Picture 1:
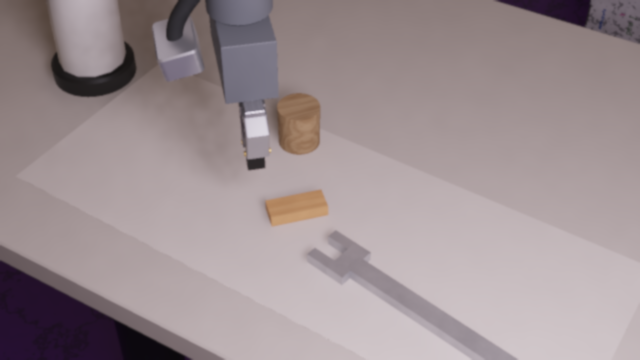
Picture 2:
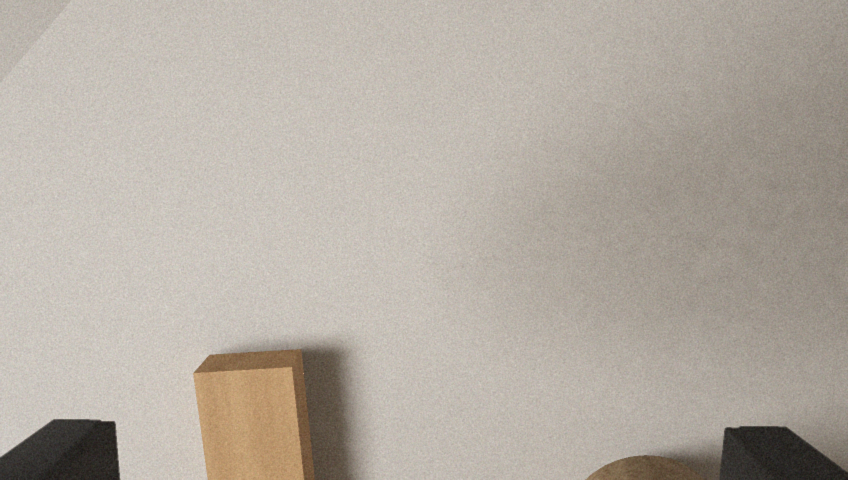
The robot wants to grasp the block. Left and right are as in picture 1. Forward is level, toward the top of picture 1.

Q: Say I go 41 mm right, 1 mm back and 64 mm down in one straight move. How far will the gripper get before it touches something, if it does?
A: About 58 mm
